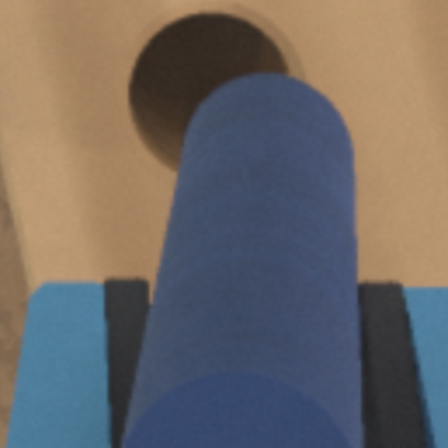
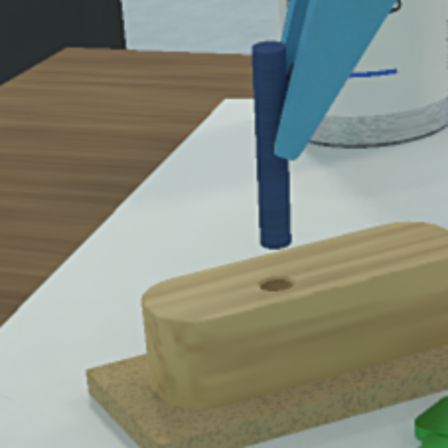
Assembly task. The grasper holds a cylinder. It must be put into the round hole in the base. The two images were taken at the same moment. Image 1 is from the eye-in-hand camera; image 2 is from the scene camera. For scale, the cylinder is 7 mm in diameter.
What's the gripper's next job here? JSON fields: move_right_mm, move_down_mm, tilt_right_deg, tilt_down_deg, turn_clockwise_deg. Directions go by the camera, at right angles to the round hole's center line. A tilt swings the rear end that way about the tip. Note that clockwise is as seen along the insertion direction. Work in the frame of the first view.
{"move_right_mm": -1.8, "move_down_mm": -0.9, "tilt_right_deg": 5, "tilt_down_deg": -1, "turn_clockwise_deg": 0}
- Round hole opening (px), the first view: (211, 98)
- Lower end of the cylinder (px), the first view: (268, 160)
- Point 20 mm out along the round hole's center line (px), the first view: (242, 198)
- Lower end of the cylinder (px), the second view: (275, 242)
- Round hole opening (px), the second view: (276, 283)
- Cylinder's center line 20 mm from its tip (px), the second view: (272, 156)
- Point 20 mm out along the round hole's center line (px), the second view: (270, 196)
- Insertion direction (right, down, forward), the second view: [0.11, 0.86, 0.49]
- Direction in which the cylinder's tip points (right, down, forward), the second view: [0.08, 0.82, 0.57]
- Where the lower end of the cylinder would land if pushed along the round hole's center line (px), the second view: (278, 280)
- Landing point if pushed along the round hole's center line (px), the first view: (253, 118)
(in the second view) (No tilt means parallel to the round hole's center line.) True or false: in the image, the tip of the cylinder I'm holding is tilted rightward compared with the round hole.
False
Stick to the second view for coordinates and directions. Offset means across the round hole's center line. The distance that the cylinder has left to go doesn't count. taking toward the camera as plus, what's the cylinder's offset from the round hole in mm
-1.9 mm
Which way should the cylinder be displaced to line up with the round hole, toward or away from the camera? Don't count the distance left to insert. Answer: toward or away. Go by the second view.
toward
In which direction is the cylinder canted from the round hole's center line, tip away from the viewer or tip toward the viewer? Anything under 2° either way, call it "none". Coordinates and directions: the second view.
Away
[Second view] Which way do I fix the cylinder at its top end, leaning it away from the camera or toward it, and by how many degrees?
Away from the camera, 5°
